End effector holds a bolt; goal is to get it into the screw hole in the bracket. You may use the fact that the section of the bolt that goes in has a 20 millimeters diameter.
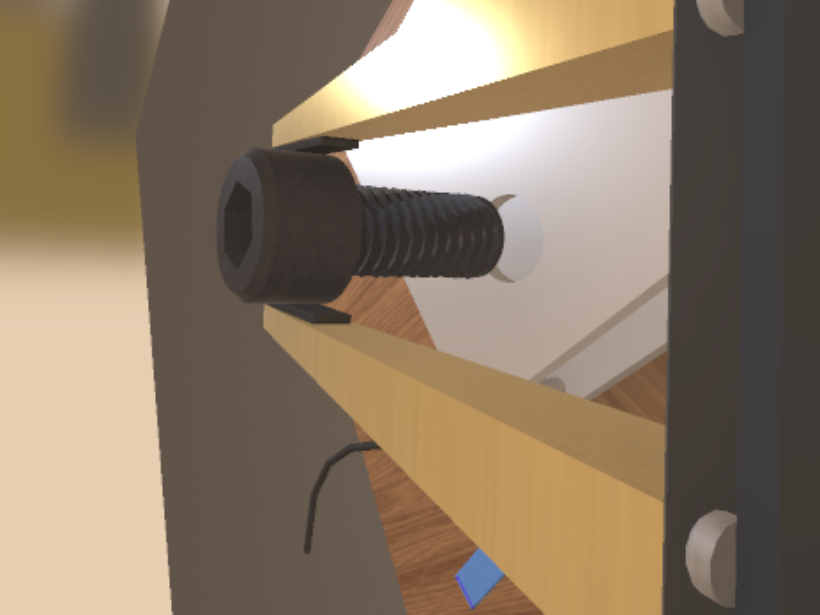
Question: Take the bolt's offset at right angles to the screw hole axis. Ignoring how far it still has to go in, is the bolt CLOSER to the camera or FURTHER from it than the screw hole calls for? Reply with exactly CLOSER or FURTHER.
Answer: FURTHER
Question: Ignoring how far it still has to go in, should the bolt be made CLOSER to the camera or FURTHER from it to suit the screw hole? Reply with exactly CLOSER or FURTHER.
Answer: CLOSER
